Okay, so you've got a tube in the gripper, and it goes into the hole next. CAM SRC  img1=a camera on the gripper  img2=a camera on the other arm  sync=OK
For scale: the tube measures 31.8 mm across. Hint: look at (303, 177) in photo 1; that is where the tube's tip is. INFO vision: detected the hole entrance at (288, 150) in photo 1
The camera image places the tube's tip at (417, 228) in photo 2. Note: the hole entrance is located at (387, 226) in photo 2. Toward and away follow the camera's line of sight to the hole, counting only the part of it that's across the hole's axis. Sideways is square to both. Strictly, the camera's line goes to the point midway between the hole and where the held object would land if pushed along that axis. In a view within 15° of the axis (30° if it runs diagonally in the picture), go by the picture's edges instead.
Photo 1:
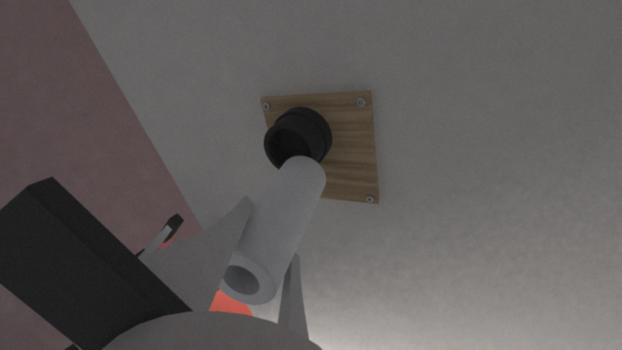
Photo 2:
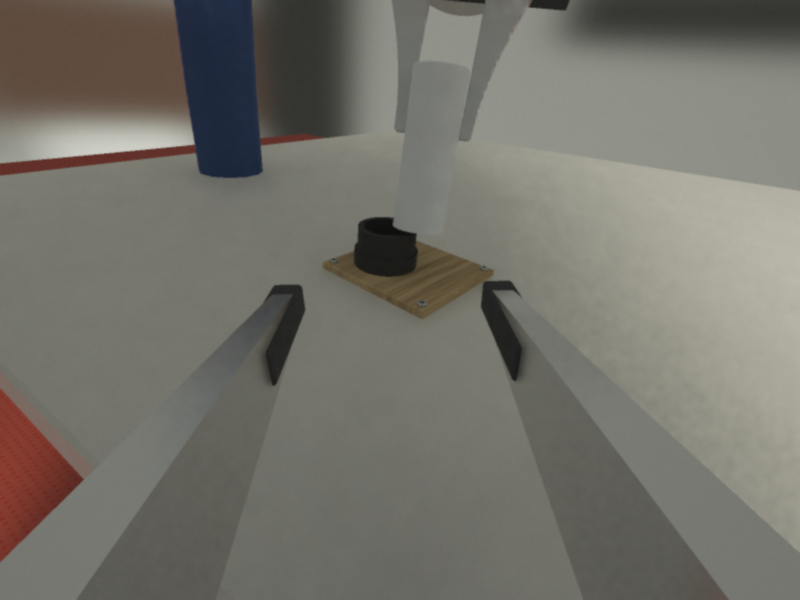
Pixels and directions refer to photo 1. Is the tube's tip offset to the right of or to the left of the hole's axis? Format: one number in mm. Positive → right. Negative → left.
18.8

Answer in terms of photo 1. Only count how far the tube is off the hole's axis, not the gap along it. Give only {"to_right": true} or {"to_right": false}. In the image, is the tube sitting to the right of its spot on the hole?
{"to_right": true}

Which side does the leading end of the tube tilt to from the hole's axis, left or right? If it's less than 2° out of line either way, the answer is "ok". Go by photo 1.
left

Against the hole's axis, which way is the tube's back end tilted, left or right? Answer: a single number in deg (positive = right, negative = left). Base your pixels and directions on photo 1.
3

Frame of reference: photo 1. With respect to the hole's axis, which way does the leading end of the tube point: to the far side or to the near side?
far side
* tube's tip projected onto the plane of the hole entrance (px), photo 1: (304, 175)
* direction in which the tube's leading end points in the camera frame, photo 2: [-0.13, 0.92, 0.37]
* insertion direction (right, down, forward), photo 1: [0.40, -0.51, 0.76]
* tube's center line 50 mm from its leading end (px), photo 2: (430, 144)

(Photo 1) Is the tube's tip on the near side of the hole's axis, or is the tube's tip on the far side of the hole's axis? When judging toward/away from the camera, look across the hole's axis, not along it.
far side
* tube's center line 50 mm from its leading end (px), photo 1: (275, 222)
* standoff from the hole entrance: 2.5 mm
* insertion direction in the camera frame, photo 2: [-0.07, 0.86, 0.50]
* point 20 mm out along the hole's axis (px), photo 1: (274, 165)
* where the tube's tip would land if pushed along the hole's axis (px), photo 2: (417, 231)
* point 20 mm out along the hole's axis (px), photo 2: (389, 196)
